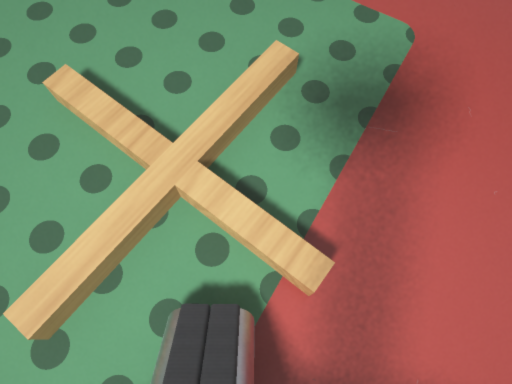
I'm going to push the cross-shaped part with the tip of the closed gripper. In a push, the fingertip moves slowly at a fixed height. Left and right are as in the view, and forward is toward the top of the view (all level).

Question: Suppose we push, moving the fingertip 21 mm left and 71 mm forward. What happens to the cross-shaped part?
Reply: It slides along with almost no turn.

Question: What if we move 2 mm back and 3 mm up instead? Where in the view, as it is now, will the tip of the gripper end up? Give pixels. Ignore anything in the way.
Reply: (210, 325)

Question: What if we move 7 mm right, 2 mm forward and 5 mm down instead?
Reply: (231, 315)
